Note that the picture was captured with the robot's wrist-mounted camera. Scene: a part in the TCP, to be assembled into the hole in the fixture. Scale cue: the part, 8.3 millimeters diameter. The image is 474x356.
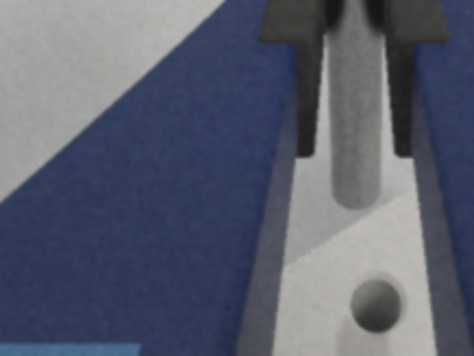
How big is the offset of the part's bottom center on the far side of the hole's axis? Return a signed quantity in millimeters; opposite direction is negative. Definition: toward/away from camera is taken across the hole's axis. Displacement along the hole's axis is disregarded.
10.3
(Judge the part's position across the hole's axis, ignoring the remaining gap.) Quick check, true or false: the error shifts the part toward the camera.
False
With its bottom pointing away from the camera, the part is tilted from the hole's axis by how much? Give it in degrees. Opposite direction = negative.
-6
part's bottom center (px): (356, 187)
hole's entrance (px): (376, 302)
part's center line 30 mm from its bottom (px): (354, 49)
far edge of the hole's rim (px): (376, 276)
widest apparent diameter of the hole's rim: 55 px
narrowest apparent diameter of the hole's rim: 51 px
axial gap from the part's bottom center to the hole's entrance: 16.1 mm
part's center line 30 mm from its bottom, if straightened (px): (356, 67)
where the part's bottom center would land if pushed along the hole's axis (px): (356, 240)
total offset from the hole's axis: 10.9 mm
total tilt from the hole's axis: 6°
